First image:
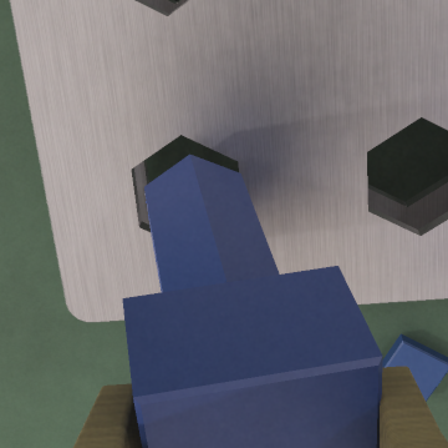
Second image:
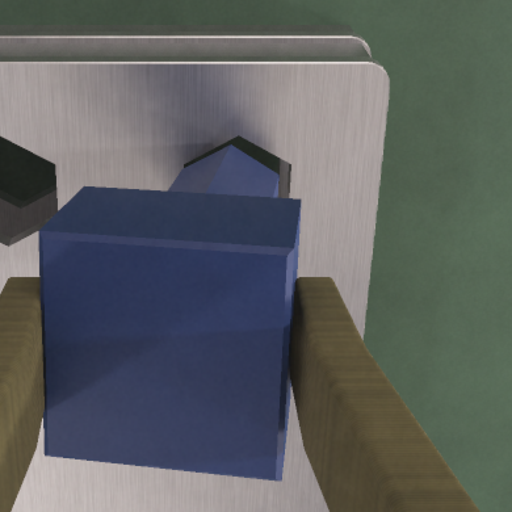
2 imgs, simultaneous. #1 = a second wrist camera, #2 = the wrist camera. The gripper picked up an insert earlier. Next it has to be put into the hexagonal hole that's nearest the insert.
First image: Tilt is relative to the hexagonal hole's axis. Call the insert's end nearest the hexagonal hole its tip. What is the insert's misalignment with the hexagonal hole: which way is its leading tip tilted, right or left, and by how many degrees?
Left, 12 degrees
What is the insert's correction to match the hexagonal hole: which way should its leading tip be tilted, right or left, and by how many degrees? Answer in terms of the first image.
Right, 12 degrees
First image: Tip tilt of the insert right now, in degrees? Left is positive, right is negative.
+12°
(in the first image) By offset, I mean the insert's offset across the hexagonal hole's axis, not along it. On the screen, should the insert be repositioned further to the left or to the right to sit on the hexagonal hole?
It should be repositioned further to the left.
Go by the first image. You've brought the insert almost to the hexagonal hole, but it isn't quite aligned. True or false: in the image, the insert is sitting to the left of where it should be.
False
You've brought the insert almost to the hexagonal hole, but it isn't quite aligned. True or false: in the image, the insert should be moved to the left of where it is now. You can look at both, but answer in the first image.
True
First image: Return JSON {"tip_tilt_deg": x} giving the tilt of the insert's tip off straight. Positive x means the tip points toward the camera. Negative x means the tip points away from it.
{"tip_tilt_deg": 6}
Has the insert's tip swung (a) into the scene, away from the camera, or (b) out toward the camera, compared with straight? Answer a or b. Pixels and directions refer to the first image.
b
